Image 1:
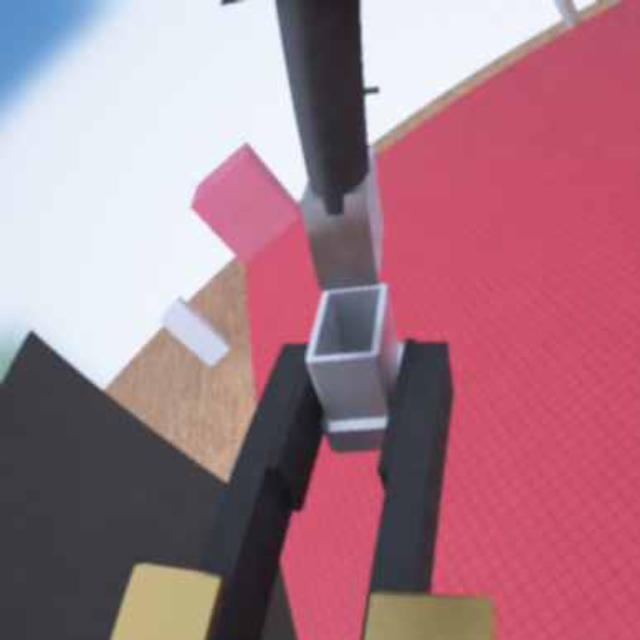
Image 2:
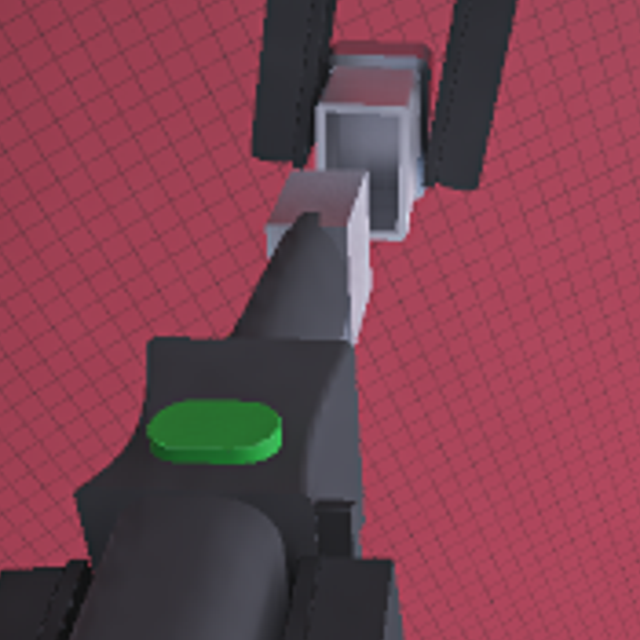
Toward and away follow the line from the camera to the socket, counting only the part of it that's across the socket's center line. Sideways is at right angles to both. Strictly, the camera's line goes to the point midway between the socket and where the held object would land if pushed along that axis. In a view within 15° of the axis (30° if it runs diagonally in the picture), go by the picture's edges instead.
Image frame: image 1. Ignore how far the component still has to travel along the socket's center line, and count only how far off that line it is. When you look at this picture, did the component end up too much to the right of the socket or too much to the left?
right
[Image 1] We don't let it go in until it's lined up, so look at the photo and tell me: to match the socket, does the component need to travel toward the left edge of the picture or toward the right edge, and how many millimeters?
Toward the left edge, 3 mm
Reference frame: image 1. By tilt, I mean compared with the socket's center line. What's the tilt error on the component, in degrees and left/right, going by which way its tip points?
2° left
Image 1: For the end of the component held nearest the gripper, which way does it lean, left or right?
right
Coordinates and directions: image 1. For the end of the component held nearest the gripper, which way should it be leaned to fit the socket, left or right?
left
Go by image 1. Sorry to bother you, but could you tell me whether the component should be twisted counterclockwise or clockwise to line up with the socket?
Clockwise
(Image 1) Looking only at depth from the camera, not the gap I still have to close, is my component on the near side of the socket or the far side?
It's on the far side.
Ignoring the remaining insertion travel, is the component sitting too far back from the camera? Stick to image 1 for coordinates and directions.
Yes.
